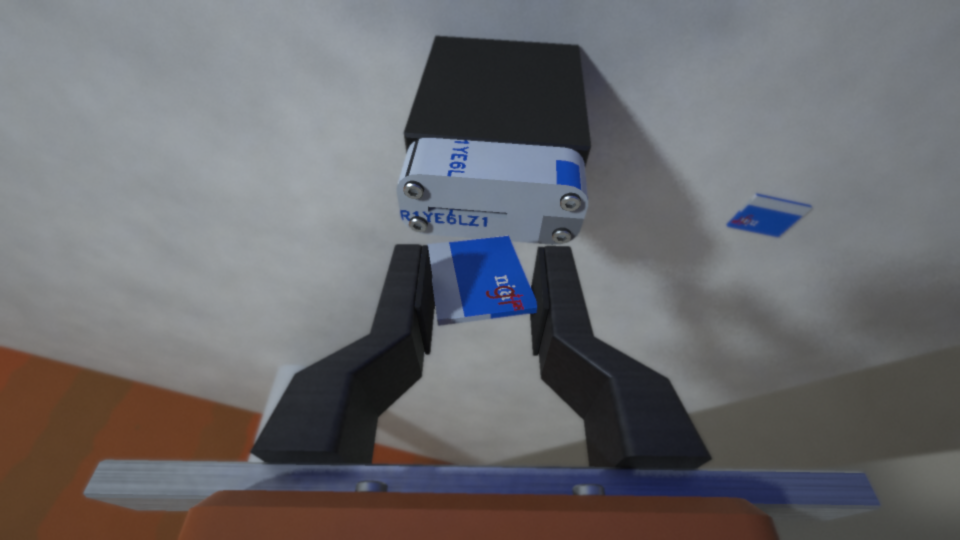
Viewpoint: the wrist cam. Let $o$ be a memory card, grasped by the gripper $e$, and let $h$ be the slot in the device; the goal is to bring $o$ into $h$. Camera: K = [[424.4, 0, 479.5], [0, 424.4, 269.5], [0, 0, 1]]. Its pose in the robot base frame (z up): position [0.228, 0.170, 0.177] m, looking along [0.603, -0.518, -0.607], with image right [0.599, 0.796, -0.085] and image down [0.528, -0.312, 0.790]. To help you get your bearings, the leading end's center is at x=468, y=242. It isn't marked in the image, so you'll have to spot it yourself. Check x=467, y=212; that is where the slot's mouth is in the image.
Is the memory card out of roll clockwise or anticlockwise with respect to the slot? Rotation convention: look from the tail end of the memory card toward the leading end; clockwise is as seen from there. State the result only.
Anticlockwise
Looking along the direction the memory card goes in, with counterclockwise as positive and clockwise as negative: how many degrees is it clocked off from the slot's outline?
2°
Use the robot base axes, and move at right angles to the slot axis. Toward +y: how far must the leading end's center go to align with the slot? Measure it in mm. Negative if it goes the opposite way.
-0.2
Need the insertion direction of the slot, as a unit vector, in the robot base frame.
[0.00, 0.00, -1.00]
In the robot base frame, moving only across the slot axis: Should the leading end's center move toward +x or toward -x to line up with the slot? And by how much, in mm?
2.0 mm -x
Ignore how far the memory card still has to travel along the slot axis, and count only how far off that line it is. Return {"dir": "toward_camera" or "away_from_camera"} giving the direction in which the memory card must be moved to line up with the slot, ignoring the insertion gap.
{"dir": "toward_camera"}
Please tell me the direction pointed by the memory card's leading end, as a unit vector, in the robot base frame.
[0.06, -0.36, -0.93]
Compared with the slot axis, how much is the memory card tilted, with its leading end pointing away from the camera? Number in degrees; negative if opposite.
17
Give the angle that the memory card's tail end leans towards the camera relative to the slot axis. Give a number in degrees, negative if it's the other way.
17
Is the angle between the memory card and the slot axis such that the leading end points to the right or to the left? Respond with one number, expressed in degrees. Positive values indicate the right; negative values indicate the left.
-13
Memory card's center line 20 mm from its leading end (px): x=480, y=284
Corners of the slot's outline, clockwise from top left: x=427, y=206, x=507, y=212, x=506, y=218, x=428, y=212
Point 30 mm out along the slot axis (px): x=455, y=293
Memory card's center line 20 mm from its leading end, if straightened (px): x=460, y=299
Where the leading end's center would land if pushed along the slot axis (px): x=472, y=216
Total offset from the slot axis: 2.0 mm
